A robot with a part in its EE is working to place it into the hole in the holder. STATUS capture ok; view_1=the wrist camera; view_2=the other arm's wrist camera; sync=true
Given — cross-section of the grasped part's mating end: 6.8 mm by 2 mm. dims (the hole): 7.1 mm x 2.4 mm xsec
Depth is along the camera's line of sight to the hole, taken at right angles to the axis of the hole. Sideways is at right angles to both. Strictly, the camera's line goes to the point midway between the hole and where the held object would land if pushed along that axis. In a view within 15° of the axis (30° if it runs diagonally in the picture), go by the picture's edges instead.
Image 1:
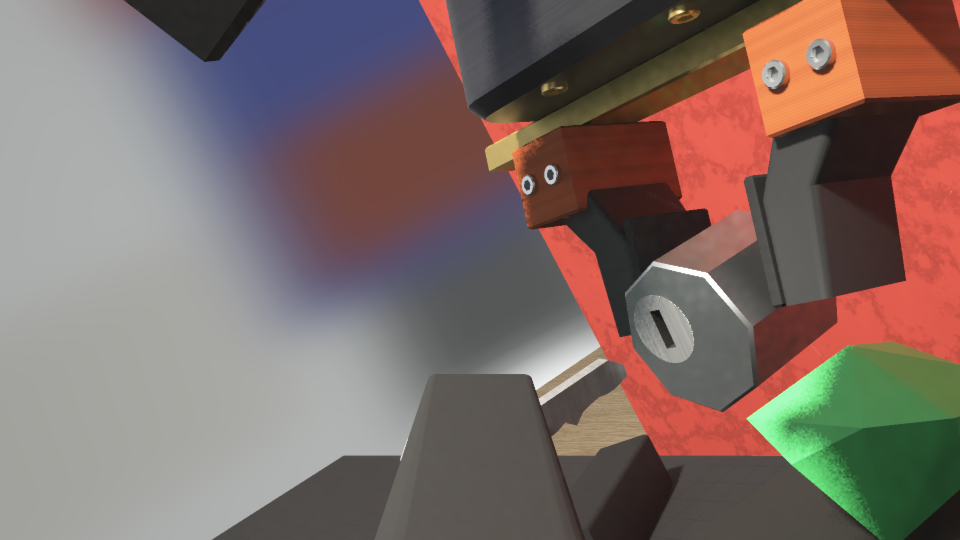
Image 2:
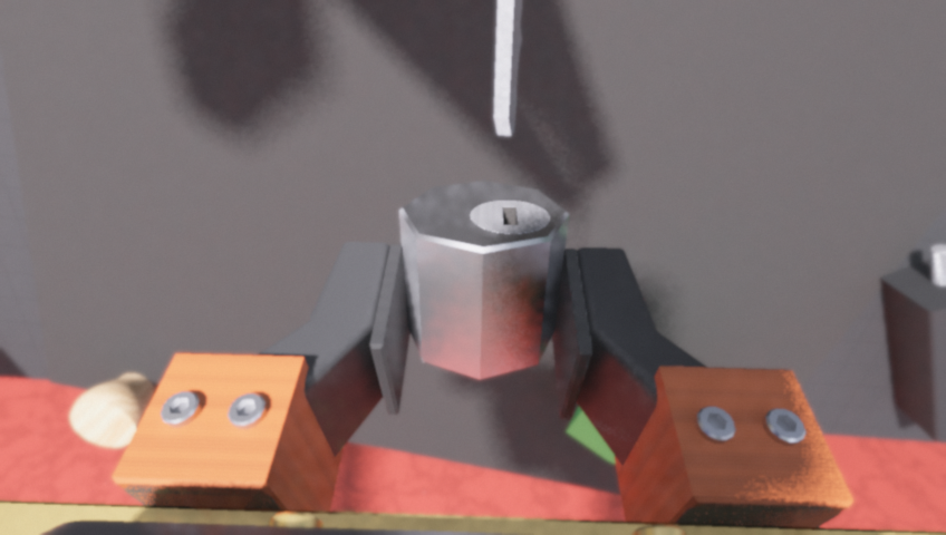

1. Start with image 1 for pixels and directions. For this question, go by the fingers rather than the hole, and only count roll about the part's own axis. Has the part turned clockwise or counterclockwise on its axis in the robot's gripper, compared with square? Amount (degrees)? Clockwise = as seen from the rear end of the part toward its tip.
Counterclockwise, 25°

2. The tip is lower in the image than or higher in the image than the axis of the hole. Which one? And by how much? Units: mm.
Lower, 1.5 mm

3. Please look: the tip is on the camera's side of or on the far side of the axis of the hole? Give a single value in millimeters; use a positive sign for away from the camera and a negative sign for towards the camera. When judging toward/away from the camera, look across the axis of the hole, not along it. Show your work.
Image 1: tip at (620, 369), hole at (663, 329)
Image 2: tip at (505, 133), hole at (510, 216)
Let g be the gap along the axis, d the offset away from image 1's camera, and s the offset downward in image 1
s ≈ 1.5 mm
In image 1 it looks 9.3 mm out along the axis: 0.76 g + 0.65 d = 9.3
In image 2 it looks -1.3 mm across the axis (right is positive): 0.94 d - 0.34 s = -1.3
Solving: g = 13.0 mm, d = -0.8 mm
So: -0.8

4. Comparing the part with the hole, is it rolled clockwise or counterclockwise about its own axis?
Clockwise
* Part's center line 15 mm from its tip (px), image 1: (556, 414)
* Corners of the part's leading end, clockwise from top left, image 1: (614, 363), (624, 364), (627, 376), (617, 374)
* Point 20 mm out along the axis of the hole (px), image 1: (583, 383)
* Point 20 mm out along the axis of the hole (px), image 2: (516, 85)
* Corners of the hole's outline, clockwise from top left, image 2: (502, 207), (516, 207), (518, 225), (503, 225)
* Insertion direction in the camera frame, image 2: [-0.01, 0.86, 0.50]
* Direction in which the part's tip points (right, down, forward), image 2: [-0.01, 0.86, 0.50]
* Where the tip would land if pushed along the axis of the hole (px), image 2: (502, 212)
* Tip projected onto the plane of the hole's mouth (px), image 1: (671, 334)

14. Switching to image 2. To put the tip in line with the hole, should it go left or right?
Right

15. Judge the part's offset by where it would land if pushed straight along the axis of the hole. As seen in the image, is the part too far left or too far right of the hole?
Too far left
